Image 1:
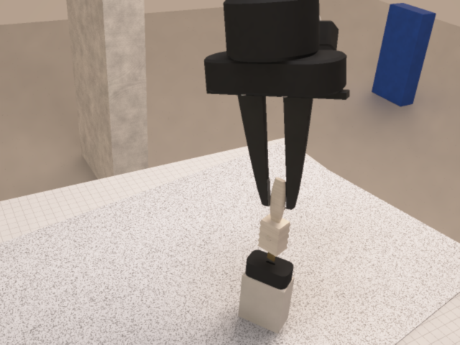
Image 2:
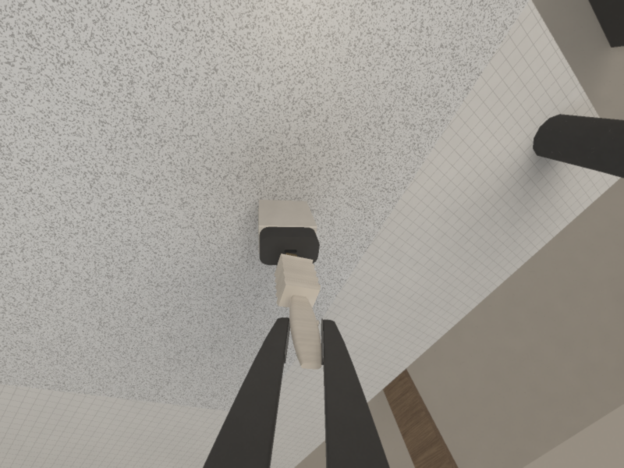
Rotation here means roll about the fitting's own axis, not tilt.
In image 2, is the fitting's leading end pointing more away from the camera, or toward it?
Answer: away
